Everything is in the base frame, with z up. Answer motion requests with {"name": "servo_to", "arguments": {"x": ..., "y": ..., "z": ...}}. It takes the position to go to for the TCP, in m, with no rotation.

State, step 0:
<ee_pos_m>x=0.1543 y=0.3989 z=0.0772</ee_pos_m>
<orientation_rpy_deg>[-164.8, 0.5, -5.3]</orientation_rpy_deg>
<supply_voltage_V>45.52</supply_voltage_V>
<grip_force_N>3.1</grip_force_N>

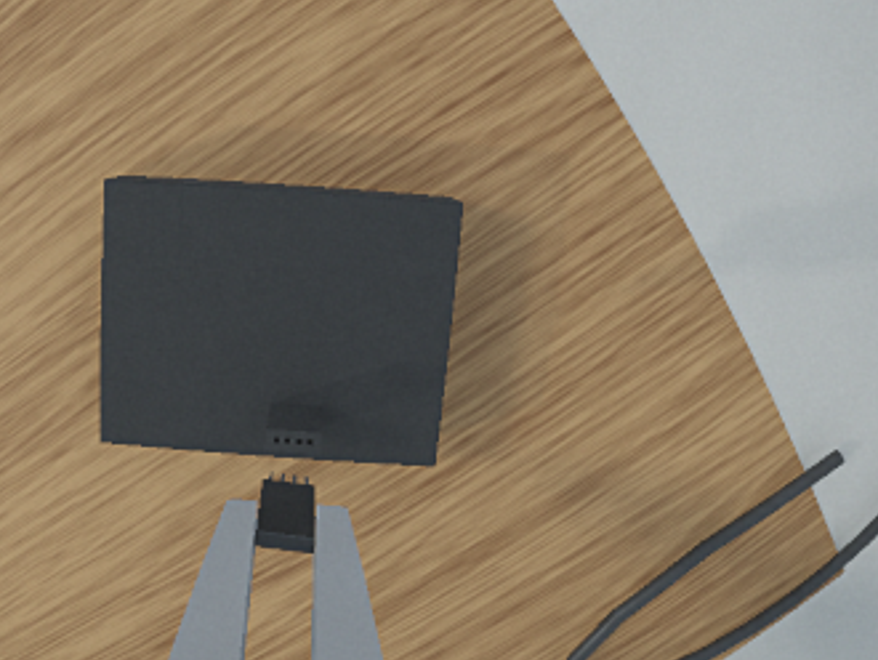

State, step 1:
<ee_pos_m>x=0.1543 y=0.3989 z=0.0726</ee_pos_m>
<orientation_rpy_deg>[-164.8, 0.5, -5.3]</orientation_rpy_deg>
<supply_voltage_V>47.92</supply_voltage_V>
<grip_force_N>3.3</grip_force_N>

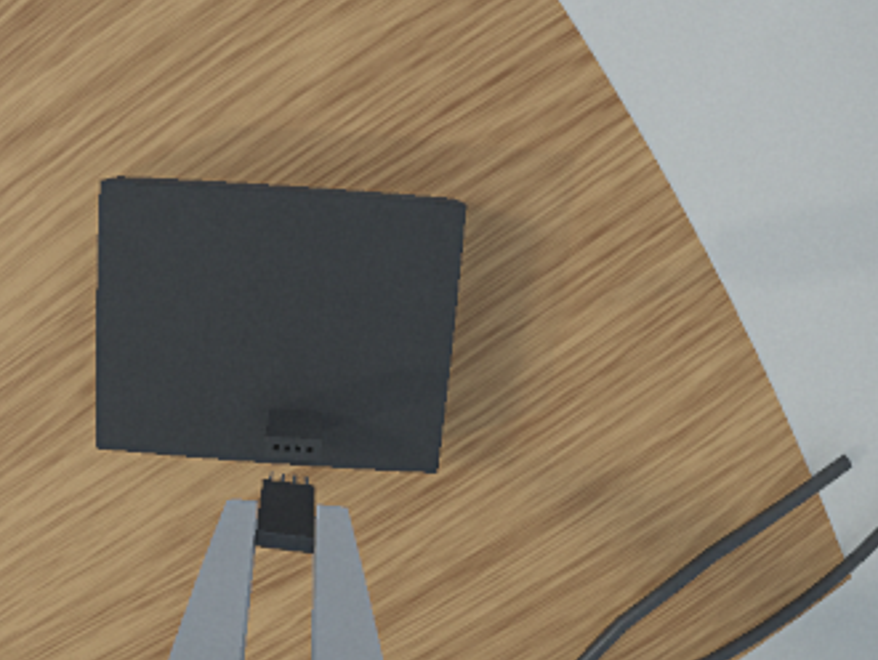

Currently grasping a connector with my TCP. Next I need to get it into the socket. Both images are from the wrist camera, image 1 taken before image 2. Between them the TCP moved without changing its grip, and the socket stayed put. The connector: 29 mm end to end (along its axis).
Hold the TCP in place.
{"name": "servo_to", "arguments": {"x": 0.1543, "y": 0.3989, "z": 0.0726}}

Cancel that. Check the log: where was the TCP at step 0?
x=0.1543 y=0.3989 z=0.0772

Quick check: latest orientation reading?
[-164.8, 0.5, -5.3]
